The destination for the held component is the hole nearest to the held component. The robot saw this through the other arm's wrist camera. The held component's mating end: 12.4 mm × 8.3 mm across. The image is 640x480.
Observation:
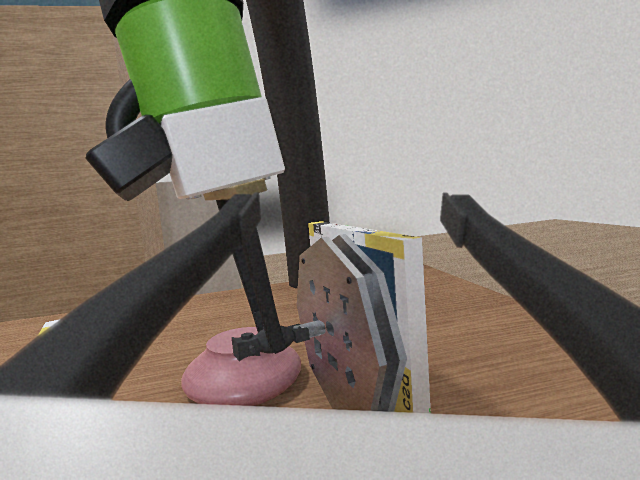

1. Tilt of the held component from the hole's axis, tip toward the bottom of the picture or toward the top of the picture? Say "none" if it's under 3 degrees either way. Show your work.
Tip at (321,326)
50 mm back along its center line: (249,345)
If it were straight, that would be at (248,344)
The difference has a component of 1.1 px toward the bottom of the picture
At about 1.66 px/mm, that's 1.1 / 1.66 = 0.7 mm
Its back end leans asin(0.7 / 50) = 1° that way, so its tip points toward the top of the picture
Final answer: none
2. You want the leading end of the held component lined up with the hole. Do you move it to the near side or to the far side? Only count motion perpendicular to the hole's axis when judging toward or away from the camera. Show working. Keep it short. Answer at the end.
Tip at (321,326), hole at (329,328)
Gap along the axis ≈ 3.3 mm
Pushed straight in, it lands at (326,325)
Its miss has a component of 3.1 px to the far side
Scale that way ≈ 0.55 px/mm
Offset = 3.1 / 0.55 = 5.6 mm
Final answer: near side
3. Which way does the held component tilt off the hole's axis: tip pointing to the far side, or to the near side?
far side
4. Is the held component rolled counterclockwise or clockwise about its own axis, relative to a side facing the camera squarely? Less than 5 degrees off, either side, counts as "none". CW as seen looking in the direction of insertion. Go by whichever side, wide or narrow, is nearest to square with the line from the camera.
clockwise
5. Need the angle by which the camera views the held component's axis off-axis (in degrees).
66 degrees
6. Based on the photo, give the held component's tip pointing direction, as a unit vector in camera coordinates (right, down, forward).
[0.90, -0.13, 0.42]
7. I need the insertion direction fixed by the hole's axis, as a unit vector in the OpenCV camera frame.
[0.92, -0.13, 0.38]
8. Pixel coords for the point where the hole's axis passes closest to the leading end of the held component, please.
(325,329)
